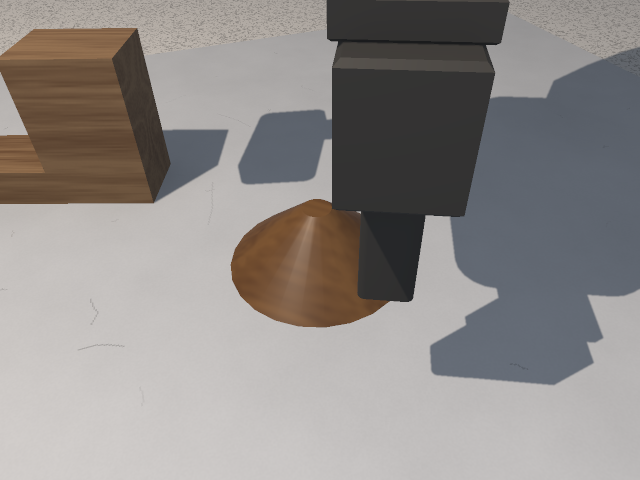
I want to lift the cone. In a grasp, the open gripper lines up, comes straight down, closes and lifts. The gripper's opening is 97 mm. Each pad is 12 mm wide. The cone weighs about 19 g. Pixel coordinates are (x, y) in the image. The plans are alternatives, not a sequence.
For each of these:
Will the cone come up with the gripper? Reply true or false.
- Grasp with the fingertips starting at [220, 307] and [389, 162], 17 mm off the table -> false
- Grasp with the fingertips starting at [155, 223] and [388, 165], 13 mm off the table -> false
